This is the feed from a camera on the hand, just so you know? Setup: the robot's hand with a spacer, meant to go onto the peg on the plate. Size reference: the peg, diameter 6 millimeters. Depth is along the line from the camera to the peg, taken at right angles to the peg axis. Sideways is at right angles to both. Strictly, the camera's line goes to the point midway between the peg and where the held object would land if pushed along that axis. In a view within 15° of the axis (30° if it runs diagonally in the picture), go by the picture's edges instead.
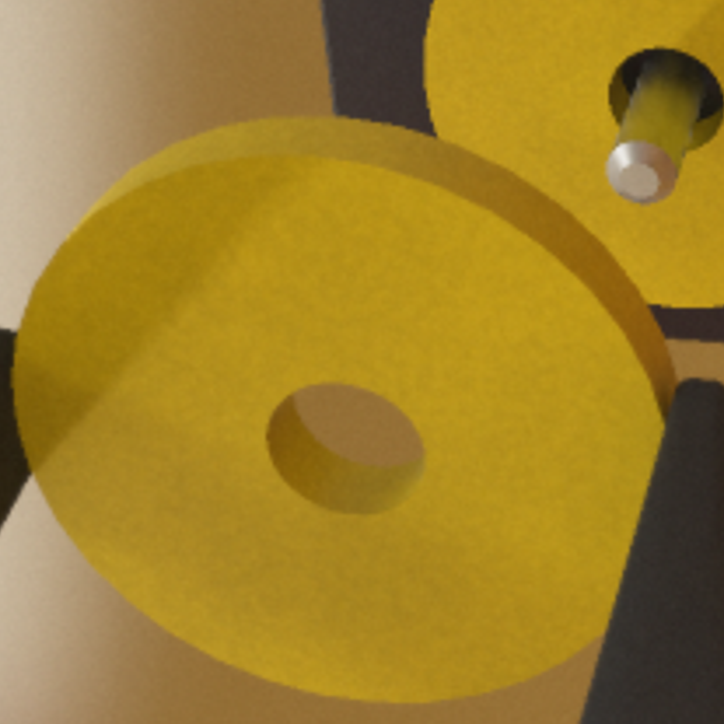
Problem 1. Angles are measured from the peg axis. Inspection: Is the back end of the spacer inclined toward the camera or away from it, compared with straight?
The back end is inclined 2° toward the camera.

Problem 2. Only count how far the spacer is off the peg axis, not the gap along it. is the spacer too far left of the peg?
yes

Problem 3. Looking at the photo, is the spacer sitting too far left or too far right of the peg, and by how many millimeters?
Too far left, 12 mm

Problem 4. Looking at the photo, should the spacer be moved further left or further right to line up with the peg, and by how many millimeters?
Further right, 12 mm
